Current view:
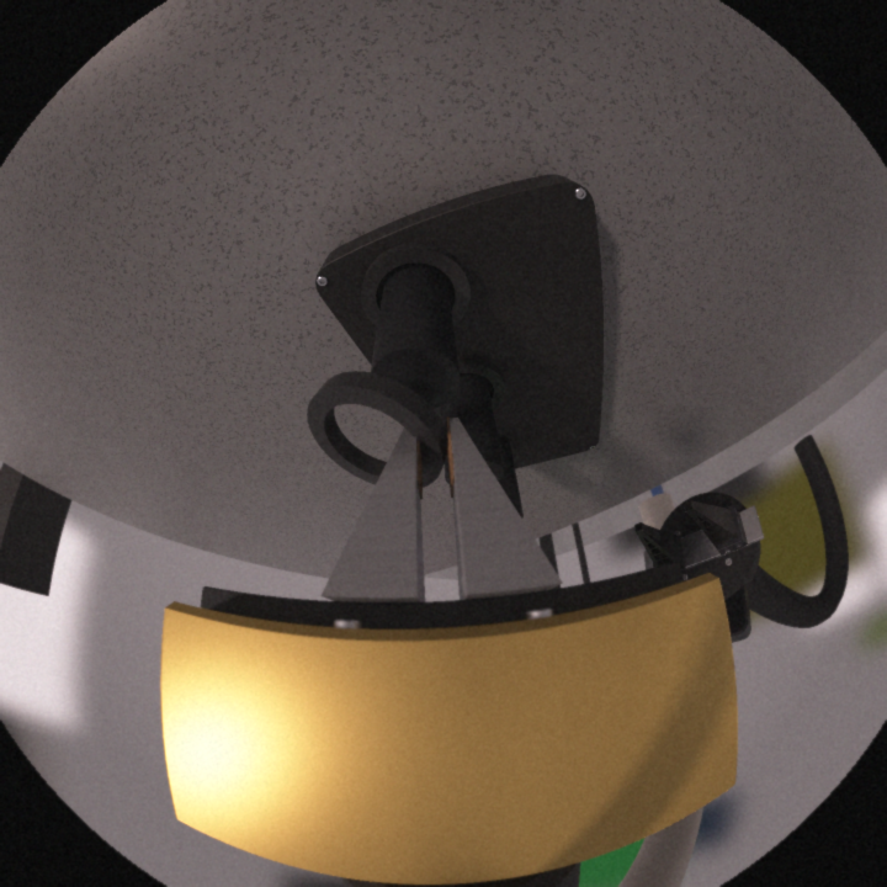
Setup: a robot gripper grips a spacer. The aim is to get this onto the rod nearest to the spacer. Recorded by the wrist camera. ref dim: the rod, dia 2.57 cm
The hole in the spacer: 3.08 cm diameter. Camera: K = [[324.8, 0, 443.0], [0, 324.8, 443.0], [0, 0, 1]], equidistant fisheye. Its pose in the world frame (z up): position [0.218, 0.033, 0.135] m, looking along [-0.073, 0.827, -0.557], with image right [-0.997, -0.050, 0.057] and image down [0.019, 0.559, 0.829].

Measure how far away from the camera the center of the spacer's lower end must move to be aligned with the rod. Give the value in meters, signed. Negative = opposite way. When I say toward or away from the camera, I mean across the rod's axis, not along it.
-0.0124
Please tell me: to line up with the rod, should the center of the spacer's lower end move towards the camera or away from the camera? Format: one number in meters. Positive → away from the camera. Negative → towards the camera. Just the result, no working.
-0.0124
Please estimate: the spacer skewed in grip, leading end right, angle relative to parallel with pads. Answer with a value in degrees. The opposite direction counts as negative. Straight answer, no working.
19.3
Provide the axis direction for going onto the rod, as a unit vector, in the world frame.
[0.00, 0.00, -1.00]
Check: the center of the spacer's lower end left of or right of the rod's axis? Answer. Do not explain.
Left
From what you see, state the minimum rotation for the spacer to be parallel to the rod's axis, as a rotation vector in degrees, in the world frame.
[-6, -20, 0]
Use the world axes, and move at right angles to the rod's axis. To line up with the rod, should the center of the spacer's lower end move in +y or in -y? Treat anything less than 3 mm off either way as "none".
-y
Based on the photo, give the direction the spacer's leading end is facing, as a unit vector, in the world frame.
[-0.34, 0.11, -0.94]
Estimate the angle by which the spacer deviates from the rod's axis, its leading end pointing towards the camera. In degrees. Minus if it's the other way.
-4.6
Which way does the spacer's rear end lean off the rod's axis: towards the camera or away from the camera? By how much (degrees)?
4.6 degrees towards
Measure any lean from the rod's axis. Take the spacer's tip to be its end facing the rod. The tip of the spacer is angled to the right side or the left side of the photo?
It is angled to the right side.
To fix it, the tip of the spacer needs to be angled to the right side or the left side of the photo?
It needs to be angled to the left side.
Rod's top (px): [414, 383]
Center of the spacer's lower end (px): [379, 429]
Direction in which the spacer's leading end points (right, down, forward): [0.28, -0.72, 0.63]
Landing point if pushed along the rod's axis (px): [381, 409]
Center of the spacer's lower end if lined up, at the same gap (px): [414, 403]
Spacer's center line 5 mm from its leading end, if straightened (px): [378, 443]
